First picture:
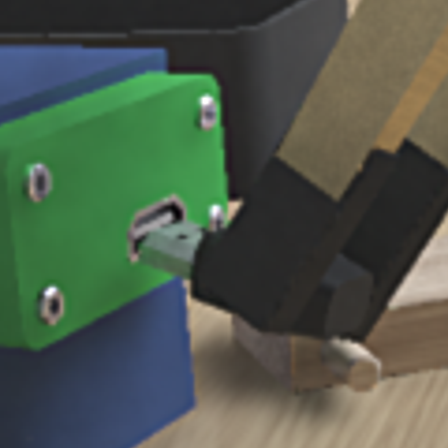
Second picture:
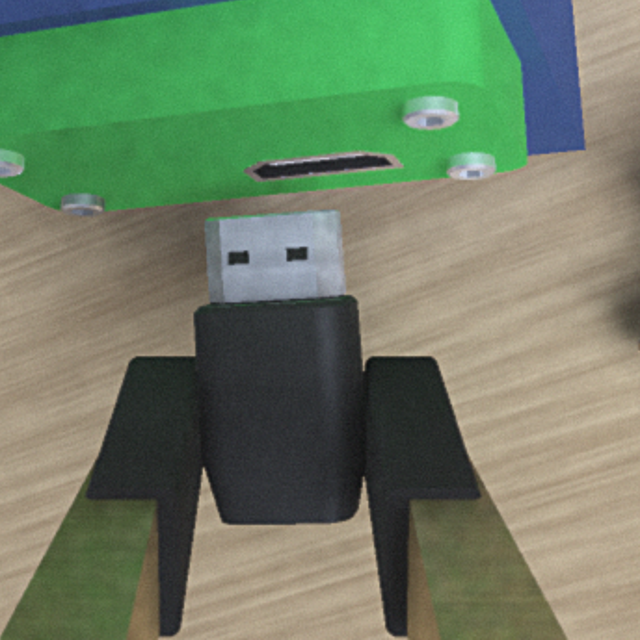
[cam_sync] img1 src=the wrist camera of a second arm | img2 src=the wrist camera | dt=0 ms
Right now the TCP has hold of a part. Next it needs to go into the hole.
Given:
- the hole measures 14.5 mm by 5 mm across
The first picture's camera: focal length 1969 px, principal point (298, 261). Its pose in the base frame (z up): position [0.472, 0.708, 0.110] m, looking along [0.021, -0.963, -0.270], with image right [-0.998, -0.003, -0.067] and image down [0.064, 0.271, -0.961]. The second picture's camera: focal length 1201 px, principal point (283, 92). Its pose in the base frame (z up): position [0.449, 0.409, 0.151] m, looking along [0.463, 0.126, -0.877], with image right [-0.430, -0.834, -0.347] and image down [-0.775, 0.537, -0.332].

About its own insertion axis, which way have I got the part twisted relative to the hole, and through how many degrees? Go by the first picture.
Clockwise, through 7 degrees.
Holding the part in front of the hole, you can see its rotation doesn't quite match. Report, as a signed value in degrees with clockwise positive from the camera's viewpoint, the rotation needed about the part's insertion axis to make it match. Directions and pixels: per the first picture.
-7 degrees
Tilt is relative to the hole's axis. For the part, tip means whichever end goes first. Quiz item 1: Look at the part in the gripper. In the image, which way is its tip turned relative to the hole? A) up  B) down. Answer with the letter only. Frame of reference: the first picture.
A
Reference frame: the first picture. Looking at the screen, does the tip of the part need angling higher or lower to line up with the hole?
Lower
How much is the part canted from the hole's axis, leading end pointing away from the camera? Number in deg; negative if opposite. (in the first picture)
-4
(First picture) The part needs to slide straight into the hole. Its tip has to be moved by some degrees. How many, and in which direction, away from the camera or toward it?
4 degrees, away from the camera.
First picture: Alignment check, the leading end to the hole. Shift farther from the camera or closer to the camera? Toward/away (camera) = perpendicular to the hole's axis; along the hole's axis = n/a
Farther
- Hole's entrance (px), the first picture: (157, 225)
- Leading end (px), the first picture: (164, 239)
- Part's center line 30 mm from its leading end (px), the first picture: (346, 305)
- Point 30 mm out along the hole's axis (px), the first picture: (338, 238)
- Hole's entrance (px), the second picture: (319, 165)
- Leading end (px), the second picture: (269, 214)
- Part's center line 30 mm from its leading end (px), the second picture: (290, 509)
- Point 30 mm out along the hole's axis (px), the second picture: (321, 466)
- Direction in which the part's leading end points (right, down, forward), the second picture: [-0.07, -0.99, 0.11]
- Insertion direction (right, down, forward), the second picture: [0.00, -0.94, 0.35]
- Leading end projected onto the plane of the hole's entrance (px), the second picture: (270, 171)
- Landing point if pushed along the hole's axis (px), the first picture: (137, 237)
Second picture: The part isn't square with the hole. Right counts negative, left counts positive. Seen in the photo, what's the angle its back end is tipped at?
-4°
